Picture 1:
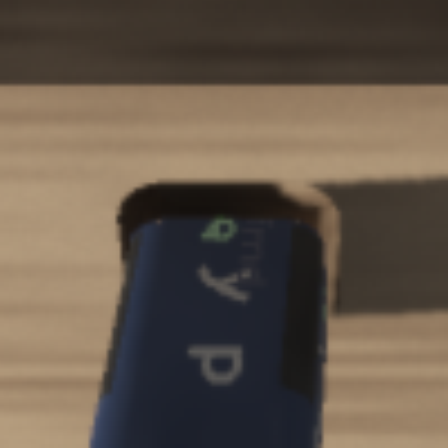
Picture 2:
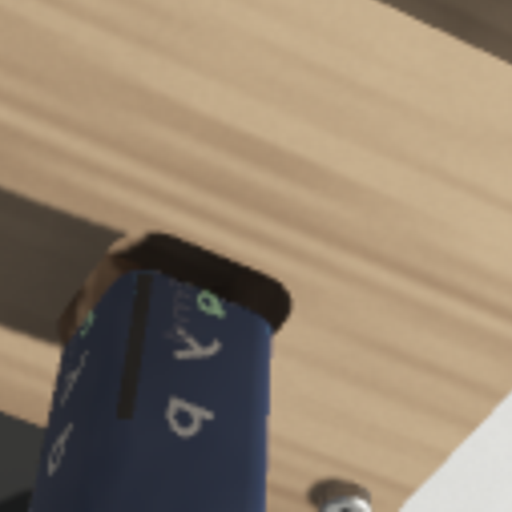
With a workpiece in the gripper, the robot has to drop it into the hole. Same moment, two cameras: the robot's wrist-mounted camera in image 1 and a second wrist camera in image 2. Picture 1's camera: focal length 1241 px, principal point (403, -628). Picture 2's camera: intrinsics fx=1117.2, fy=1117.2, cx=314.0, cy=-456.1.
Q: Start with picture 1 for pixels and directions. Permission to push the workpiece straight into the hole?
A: Yes. It's lined up and straight, so guide it straight in.
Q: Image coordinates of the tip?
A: (231, 278)
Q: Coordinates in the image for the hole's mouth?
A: (230, 258)
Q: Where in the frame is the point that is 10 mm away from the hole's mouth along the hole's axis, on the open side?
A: (213, 394)
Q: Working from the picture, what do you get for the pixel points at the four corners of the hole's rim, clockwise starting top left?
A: (112, 181), (338, 181), (341, 331), (130, 331)
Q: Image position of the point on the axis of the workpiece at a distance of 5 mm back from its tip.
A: (223, 345)
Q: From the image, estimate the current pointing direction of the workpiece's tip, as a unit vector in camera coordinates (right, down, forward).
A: [0.00, -0.34, 0.94]
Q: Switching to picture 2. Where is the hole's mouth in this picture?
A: (174, 317)
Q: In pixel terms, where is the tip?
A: (166, 338)
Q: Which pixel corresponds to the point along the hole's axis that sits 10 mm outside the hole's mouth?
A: (160, 438)
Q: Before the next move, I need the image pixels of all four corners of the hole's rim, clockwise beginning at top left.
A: (131, 217), (310, 292), (213, 409), (41, 341)
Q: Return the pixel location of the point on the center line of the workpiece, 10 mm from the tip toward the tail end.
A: (151, 464)
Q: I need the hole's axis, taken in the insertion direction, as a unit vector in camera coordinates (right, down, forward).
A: [0.00, -0.34, 0.94]
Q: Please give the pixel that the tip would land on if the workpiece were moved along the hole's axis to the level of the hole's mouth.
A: (169, 318)
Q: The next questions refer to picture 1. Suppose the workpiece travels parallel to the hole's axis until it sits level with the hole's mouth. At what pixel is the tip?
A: (234, 255)
